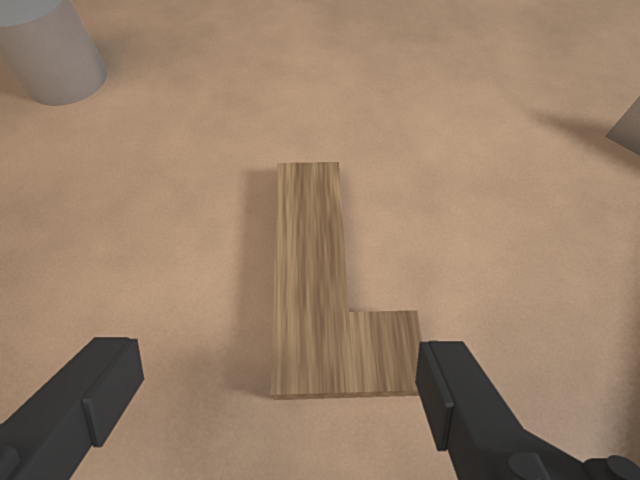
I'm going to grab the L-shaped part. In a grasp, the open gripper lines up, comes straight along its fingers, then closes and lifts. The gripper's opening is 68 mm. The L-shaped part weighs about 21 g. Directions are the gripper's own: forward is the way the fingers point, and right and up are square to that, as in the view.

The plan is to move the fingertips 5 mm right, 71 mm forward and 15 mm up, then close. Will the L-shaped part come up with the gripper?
Yes.

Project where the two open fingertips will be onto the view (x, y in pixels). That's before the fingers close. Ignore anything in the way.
[223, 218] and [393, 220]

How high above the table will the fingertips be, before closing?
10 mm

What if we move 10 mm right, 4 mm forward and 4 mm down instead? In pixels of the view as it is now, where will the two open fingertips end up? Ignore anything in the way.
[190, 361] and [451, 365]

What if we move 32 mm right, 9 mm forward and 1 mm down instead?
[274, 341] and [526, 344]

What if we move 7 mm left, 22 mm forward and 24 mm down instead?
[158, 379] and [371, 382]
